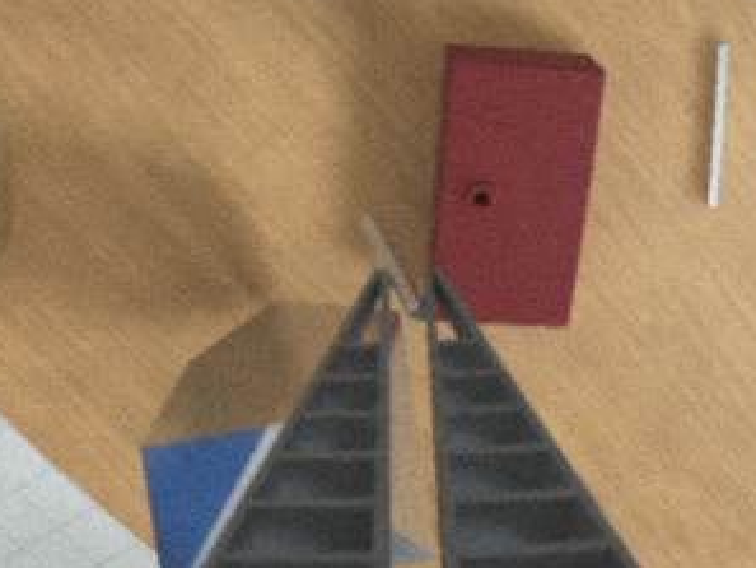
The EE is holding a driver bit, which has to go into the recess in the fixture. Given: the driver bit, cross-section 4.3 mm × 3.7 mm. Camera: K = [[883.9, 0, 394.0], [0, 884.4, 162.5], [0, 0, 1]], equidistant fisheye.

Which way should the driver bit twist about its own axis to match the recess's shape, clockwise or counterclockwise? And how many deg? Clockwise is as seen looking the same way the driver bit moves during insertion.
Unclear from this view: probably between 27 degrees clockwise and 9 degrees counterclockwise. I'd look again from closer, or from another side.
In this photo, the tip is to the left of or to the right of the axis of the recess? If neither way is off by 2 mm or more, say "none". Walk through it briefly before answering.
Tip at [369, 221], recess at [481, 199]
Gap along the axis ≈ 6.7 mm
Pushed straight in, it lands at [369, 210]
Its miss has a component of 113.0 px left
Scale that way ≈ 4.26 px/mm
Offset = 113.0 / 4.26 = 26.5 mm
So: left
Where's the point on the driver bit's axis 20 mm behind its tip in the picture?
[389, 258]
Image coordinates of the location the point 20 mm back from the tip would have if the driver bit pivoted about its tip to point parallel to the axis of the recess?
[367, 258]
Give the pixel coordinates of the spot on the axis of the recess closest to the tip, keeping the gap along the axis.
[484, 209]
